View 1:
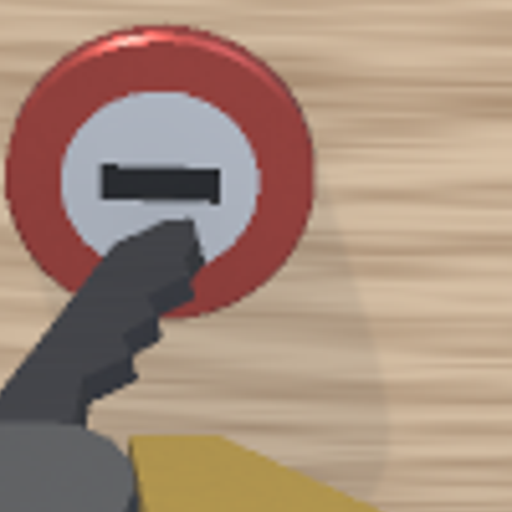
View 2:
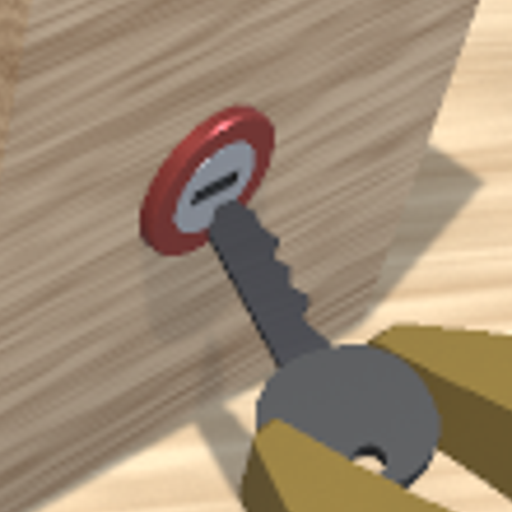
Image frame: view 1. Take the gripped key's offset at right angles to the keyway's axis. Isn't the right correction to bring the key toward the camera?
Yes
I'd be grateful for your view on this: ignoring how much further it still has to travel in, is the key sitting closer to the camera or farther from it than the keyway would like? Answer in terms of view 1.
farther
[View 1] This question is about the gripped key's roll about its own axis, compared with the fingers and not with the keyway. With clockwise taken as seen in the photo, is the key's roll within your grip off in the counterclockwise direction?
Yes
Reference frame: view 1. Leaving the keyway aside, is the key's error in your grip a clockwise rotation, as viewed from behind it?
No
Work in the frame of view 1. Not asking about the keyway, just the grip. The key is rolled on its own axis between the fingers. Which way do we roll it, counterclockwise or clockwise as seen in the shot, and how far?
Clockwise, 20°
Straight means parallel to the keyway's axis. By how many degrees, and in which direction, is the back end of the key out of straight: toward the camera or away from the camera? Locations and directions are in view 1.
9°, away from the camera
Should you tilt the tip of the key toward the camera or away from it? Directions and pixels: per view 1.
away
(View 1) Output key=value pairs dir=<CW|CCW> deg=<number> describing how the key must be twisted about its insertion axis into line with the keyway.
dir=CW deg=17
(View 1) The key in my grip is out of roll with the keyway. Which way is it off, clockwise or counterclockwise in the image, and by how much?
Counterclockwise, by 17°.
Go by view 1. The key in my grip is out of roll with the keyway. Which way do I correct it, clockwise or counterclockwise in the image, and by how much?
Clockwise, by 17°.
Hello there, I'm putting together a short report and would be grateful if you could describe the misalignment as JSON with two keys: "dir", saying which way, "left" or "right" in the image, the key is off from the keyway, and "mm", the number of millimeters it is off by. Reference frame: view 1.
{"dir": "right", "mm": 1.6}
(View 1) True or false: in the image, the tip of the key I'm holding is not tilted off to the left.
True
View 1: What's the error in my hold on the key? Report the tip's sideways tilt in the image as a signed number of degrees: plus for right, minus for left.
19°
